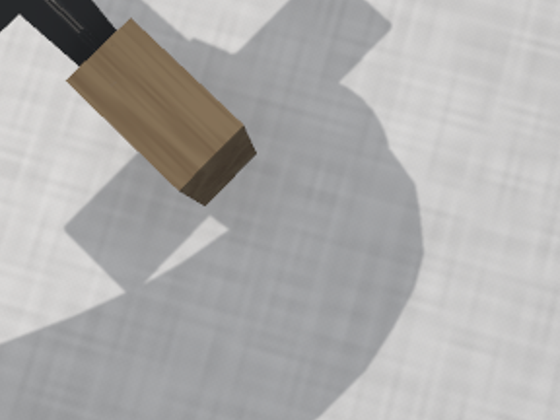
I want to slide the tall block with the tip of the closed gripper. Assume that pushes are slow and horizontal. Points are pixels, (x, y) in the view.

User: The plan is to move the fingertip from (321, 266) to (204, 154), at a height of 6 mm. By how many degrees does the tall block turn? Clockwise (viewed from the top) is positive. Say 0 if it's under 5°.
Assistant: 0
